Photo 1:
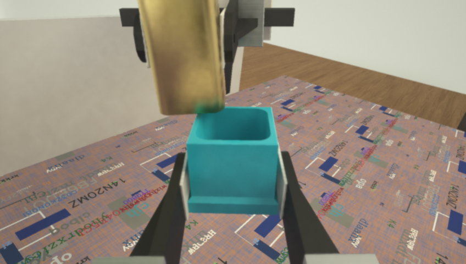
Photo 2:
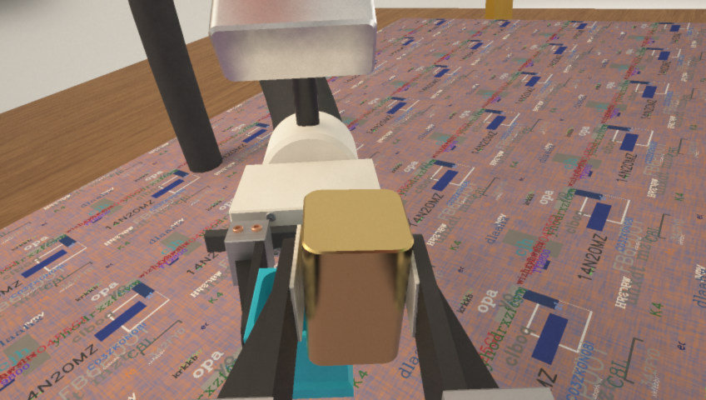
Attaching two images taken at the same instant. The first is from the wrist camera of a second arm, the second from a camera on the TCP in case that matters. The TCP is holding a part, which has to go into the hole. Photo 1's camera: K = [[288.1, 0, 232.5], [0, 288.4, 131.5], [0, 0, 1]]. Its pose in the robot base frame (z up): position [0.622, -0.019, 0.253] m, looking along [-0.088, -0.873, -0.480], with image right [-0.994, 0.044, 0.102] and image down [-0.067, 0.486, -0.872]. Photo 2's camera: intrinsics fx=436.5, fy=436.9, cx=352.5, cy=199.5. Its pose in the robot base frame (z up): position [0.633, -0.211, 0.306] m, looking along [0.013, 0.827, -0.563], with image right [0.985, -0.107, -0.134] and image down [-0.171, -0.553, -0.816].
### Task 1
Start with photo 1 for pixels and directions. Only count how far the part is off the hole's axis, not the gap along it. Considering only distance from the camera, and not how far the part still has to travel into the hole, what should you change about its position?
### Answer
Move it closer to the camera
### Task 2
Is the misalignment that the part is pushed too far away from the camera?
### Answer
Yes
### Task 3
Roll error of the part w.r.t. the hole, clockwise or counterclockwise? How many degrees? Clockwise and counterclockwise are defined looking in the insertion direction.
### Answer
3 degrees counterclockwise
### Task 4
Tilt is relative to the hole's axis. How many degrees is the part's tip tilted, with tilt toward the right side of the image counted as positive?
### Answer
3°
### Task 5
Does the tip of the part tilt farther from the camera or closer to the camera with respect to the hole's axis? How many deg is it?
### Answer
0 degrees
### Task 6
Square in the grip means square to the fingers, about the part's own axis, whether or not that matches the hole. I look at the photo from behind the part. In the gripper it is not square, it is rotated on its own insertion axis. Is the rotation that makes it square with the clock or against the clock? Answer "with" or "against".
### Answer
with
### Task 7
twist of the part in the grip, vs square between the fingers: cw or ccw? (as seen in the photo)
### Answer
ccw
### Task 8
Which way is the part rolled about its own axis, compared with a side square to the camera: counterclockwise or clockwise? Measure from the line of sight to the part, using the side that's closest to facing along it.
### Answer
Clockwise
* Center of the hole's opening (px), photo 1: (233, 122)
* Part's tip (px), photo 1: (194, 101)
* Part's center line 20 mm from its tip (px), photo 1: (188, 52)
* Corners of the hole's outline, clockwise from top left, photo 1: (203, 107), (267, 108), (271, 140), (193, 139)
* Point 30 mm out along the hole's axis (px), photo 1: (233, 37)
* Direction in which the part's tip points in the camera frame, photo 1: [0.06, 0.88, 0.48]
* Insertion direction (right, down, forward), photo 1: [0.01, 0.88, 0.48]
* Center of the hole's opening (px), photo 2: (298, 298)
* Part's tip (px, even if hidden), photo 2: (350, 327)
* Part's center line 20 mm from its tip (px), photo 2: (353, 277)
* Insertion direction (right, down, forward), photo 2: [0.03, 0.82, 0.56]
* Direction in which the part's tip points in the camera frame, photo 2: [-0.03, 0.83, 0.56]
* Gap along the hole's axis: 2.1 mm
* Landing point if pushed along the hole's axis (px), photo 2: (351, 332)
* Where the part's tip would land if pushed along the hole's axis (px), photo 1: (195, 106)
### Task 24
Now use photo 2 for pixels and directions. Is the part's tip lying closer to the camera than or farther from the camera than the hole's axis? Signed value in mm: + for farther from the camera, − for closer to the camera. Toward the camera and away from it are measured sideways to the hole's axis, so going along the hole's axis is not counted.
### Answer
-15.6
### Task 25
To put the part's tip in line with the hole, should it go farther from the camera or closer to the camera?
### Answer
Farther
